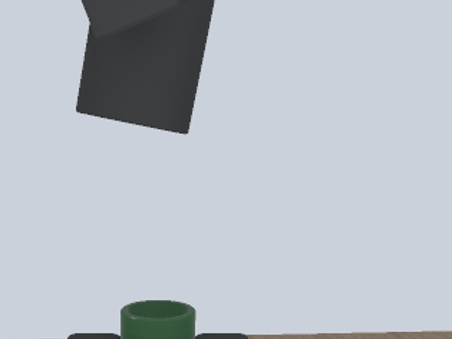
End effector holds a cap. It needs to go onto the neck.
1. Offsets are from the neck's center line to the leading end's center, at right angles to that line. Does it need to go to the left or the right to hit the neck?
right
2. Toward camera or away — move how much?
1.9 mm toward the camera.
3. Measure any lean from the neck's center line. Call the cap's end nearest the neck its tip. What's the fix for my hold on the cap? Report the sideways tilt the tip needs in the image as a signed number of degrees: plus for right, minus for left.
11°
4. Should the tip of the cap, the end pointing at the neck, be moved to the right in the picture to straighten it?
Yes
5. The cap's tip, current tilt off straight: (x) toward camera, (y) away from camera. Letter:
x
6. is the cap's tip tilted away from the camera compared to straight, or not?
no
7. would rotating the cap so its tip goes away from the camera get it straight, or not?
yes
